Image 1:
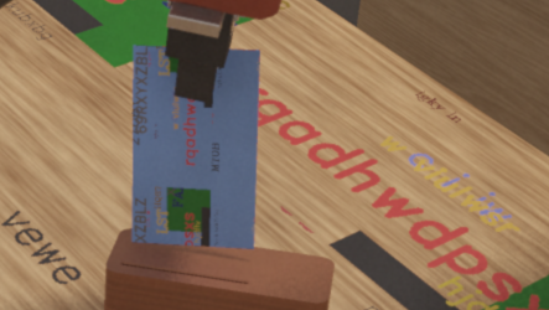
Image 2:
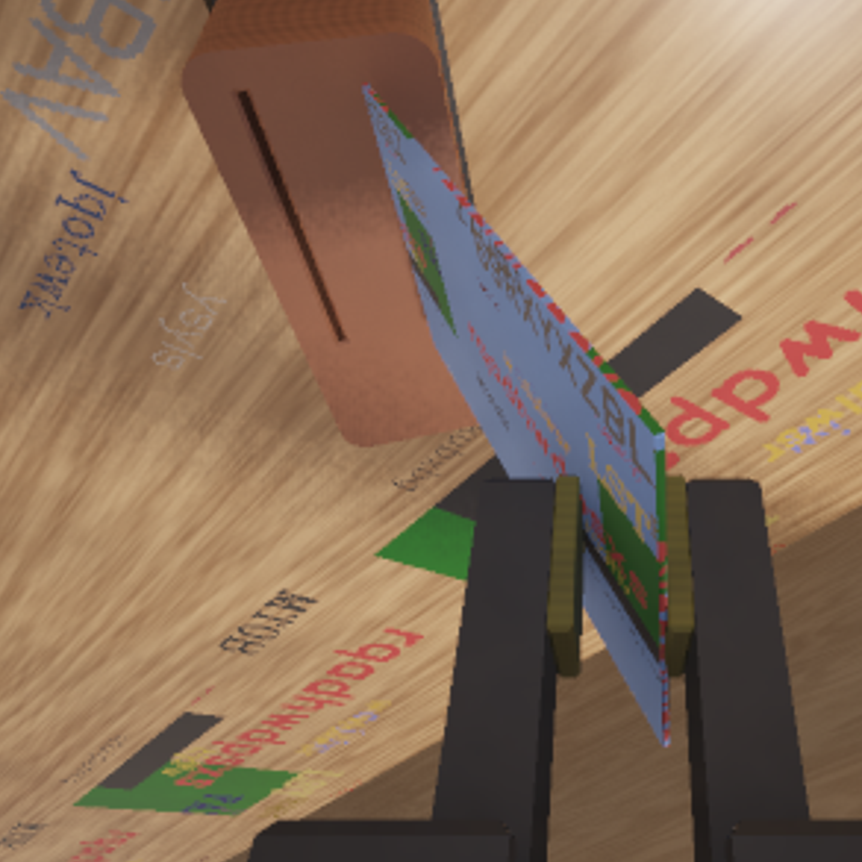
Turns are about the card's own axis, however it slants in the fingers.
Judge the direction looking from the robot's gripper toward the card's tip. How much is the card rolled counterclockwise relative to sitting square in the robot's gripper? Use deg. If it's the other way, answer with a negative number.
3

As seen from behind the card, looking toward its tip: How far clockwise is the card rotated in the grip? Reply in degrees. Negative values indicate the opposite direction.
-3

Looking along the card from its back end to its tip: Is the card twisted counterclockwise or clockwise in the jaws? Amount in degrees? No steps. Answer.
counterclockwise, 3°
